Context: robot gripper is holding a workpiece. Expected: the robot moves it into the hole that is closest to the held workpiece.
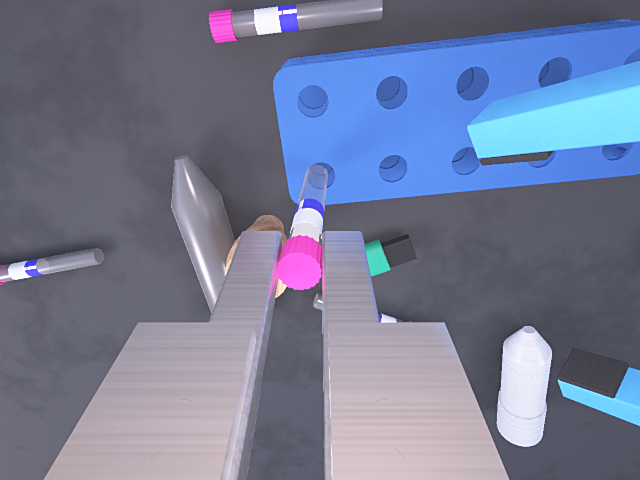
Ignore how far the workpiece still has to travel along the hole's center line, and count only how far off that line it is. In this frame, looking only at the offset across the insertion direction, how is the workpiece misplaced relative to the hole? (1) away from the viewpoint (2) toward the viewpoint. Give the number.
2
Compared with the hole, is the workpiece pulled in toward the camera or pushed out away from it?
Pulled in
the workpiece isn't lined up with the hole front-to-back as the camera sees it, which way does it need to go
back, away from the camera
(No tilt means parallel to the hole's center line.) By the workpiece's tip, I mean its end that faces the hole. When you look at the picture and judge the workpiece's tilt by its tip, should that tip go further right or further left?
The tip should go further left.
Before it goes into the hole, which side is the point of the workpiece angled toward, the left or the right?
It's angled toward the right.
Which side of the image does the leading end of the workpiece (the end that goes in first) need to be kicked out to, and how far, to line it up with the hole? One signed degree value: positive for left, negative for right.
3°
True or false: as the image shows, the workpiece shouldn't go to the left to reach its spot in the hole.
True
